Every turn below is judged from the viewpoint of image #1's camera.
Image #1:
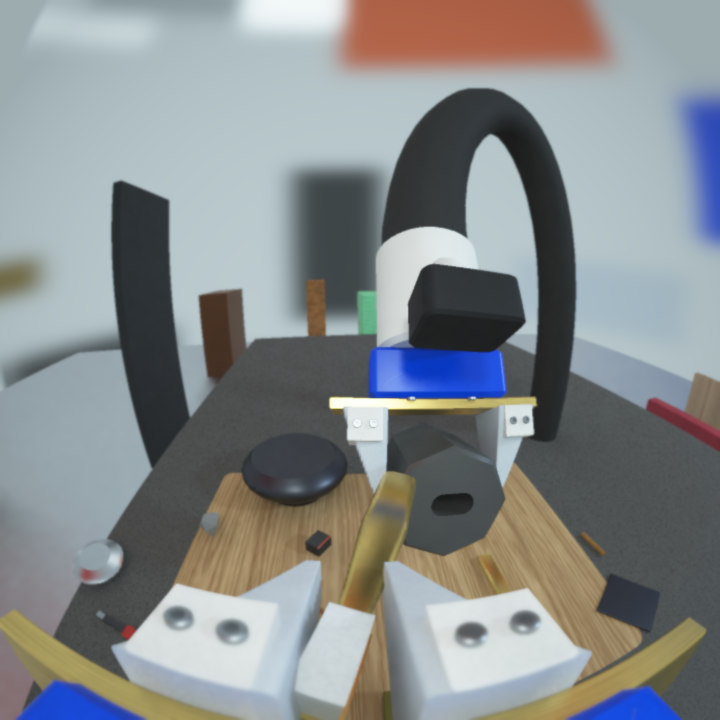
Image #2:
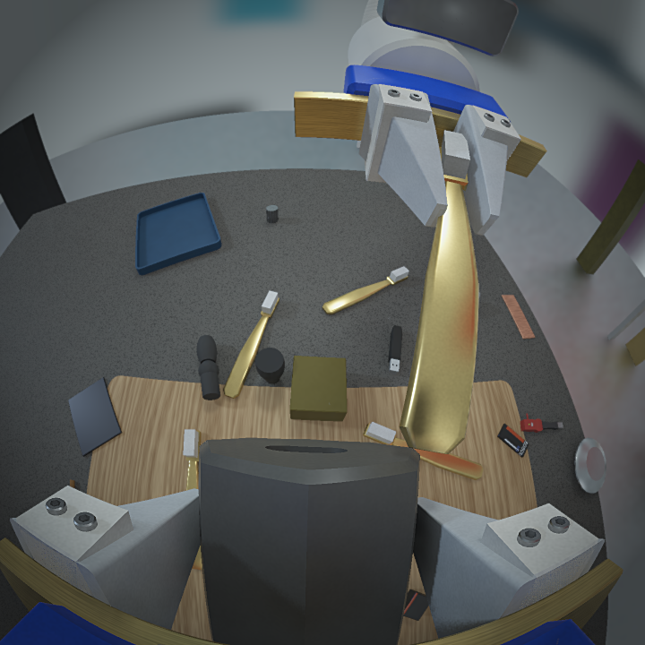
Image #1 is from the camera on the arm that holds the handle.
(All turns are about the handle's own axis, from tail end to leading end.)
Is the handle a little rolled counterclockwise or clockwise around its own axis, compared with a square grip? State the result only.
clockwise

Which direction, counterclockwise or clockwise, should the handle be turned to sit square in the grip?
counterclockwise
